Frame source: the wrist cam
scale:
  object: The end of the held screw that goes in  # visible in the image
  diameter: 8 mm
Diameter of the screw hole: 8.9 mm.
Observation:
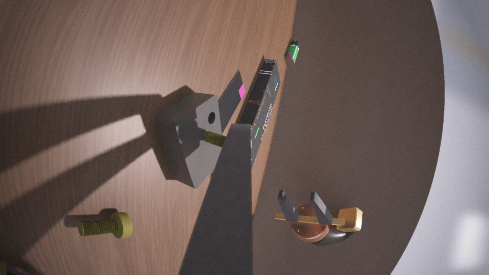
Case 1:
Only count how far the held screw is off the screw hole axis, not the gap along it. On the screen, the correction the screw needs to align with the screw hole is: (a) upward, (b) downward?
(a) upward
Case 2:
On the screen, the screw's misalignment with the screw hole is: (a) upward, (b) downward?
(b) downward
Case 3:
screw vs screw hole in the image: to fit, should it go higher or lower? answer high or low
high
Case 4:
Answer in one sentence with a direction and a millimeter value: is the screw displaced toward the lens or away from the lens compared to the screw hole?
It is displaced 3.8 mm toward the lens.
